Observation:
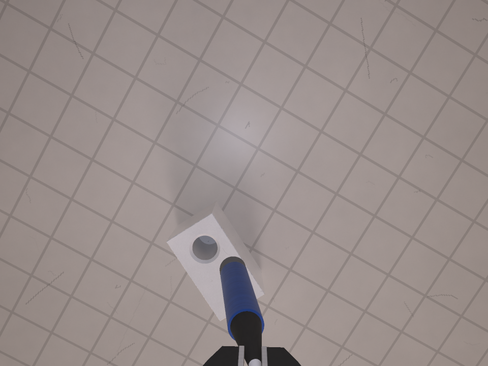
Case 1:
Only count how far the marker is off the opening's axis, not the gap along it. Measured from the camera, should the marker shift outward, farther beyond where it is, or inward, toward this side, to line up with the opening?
Inward
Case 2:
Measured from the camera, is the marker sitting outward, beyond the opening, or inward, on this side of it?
Outward
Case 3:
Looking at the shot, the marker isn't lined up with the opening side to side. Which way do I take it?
Left
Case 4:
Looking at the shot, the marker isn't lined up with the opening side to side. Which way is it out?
Right
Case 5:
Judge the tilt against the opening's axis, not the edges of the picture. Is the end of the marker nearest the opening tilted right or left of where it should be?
left
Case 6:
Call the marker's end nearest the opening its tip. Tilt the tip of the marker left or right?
Right
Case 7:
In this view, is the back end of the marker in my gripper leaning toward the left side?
No
